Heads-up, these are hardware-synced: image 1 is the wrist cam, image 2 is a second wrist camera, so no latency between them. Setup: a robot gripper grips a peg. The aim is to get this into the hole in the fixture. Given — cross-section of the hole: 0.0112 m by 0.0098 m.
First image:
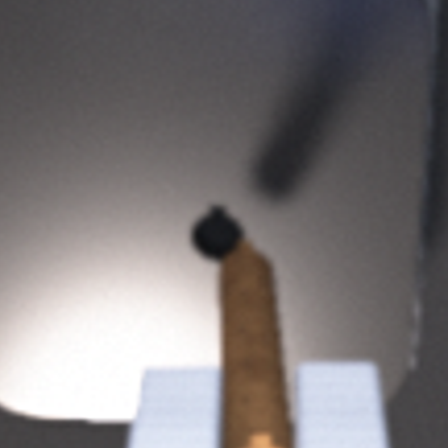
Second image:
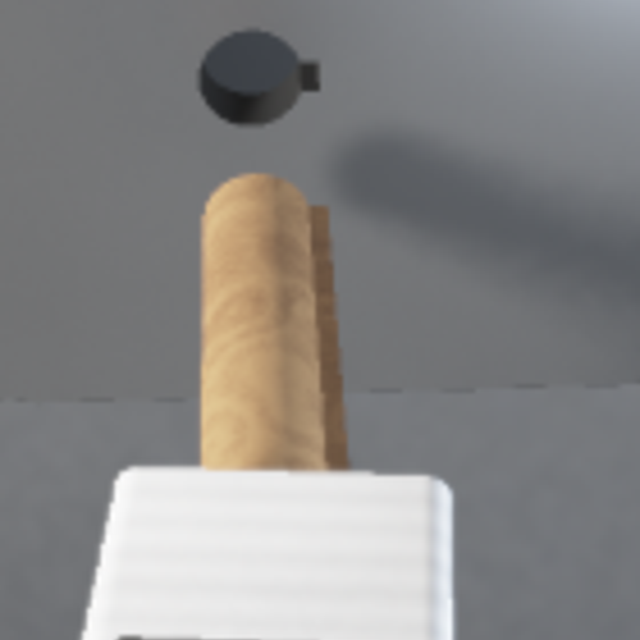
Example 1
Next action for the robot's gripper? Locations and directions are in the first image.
Tilt the peg's back end 6.0 degrees to the left, pivoting on its tip. Move the peg 6 mm to the left and 1 mm away from the viewer. Then push it straight in.
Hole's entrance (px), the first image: [217, 237]
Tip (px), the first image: [246, 274]
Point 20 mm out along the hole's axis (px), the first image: [205, 285]
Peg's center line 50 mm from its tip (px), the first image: [257, 437]
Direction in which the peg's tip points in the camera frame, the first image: [-0.04, -0.50, 0.86]
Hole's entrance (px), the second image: [250, 79]
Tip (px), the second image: [257, 218]
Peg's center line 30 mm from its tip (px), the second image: [263, 448]
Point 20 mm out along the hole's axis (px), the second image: [252, 177]
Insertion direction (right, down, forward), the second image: [0.02, -0.51, 0.86]
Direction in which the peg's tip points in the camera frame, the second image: [0.01, -0.60, 0.80]
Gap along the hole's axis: 16 mm
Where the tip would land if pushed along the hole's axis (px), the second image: [255, 139]
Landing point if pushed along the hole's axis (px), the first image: [253, 237]
